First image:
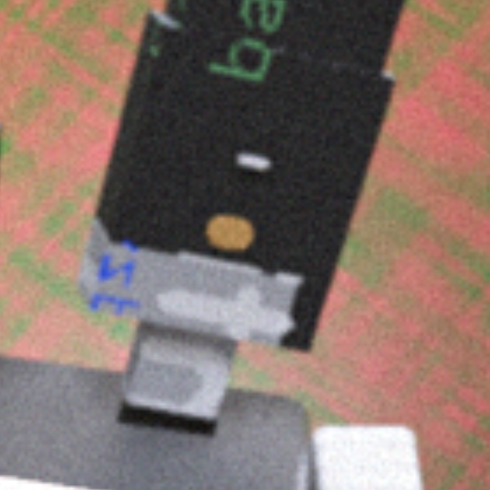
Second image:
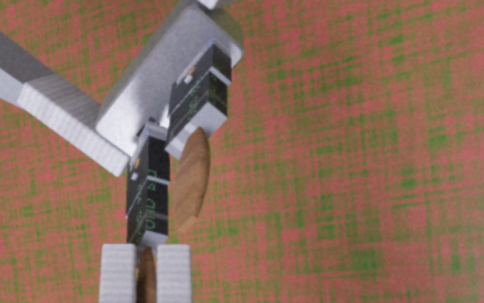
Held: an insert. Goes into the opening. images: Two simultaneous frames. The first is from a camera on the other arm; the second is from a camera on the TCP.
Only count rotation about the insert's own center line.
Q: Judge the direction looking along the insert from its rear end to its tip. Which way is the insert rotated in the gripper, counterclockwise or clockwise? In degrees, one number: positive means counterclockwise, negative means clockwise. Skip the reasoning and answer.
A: -21
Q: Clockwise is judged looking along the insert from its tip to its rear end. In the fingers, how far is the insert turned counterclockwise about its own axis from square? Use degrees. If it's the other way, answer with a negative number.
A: +21
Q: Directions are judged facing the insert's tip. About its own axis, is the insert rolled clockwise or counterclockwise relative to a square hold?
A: Counterclockwise
